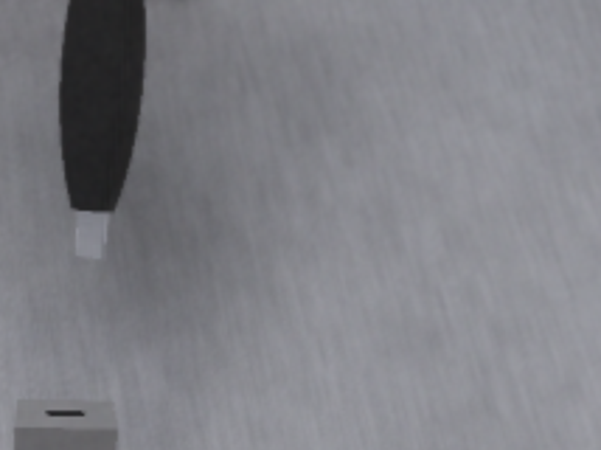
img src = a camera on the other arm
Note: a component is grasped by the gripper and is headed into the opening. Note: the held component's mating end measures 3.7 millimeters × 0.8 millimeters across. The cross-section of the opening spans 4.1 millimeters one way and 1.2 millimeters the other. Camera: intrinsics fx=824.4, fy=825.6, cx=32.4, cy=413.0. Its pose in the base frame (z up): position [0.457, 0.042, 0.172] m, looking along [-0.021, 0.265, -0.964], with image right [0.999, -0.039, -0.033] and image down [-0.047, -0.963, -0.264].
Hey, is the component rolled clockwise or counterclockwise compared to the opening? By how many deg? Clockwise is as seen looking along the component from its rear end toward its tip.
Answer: Unclear from this view: probably between 55 deg clockwise and 14 deg clockwise. I'd look again from closer, or from another side.
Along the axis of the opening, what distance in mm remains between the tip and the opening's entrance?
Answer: 14.6 mm
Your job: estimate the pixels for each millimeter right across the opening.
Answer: 9.3
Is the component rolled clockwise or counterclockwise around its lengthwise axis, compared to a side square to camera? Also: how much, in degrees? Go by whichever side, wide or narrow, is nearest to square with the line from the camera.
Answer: Unclear from this view: somewhere between 42 deg clockwise and 2 deg clockwise. I'd look again from closer, or from another side.
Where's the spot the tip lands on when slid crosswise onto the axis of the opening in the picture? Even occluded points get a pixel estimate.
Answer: (70, 279)
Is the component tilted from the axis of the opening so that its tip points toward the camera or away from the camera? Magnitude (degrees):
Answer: Toward, 4 deg
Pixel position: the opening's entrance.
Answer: (65, 413)
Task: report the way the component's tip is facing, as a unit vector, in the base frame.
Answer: [-0.10, -0.82, -0.57]
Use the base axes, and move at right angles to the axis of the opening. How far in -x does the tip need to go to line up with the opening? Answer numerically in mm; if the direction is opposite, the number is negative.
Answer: 2.6
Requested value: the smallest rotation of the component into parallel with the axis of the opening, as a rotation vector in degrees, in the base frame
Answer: [4, -1, 1]
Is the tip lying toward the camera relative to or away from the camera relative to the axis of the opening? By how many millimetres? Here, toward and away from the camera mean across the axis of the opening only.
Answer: Away, 10.6 mm
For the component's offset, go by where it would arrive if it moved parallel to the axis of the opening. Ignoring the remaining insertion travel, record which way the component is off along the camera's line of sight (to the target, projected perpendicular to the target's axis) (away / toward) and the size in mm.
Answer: Away, 10.6 mm
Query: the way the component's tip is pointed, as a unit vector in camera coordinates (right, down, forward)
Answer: [-0.05, 0.94, 0.33]
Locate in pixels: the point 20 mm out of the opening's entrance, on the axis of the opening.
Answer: (71, 225)
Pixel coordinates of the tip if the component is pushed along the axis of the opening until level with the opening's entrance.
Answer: (84, 379)
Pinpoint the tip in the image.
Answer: (89, 257)
